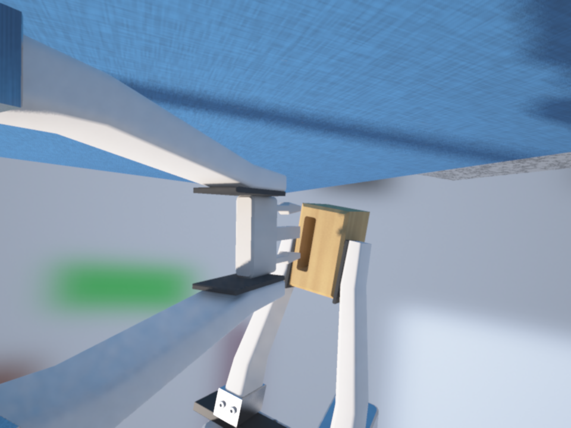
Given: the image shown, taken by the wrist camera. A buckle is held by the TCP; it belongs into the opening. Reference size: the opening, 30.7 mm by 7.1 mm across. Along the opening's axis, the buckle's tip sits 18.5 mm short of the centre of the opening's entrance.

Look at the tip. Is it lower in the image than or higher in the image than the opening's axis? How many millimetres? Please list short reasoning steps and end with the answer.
Tip at [295, 231], opening at [306, 244]
Gap along the axis ≈ 18.5 mm
Pushed straight in, it lands at [311, 230]
Its miss has a component of 13.0 px up in the image
Scale that way ≈ 1.82 px/mm
Offset = 13.0 / 1.82 = 7.1 mm
Answer: higher, 7.1 mm
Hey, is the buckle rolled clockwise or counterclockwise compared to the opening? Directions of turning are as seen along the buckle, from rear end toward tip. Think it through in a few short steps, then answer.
Across its tip, its midline runs from [295, 258] to [295, 205]
Matched to the opening, that would run from [291, 257] to [299, 205]
So it's rolled about 9° counterclockwise
Answer: counterclockwise
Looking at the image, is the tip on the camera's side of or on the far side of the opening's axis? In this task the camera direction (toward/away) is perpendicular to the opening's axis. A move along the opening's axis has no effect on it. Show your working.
Tip at [295, 231], opening at [306, 244]
Gap along the axis ≈ 18.5 mm
Pushed straight in, it lands at [311, 230]
Its miss has a component of 6.7 px towards the camera
Scale that way ≈ 1.63 px/mm
Offset = 6.7 / 1.63 = 4.1 mm
Answer: camera's side
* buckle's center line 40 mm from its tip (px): [250, 236]
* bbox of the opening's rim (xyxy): [296, 215, 316, 272]
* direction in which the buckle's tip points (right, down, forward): [0.49, 0.00, 0.87]
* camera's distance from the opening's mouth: 20.7 cm
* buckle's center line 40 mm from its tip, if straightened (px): [250, 236]
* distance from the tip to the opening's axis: 8.2 mm
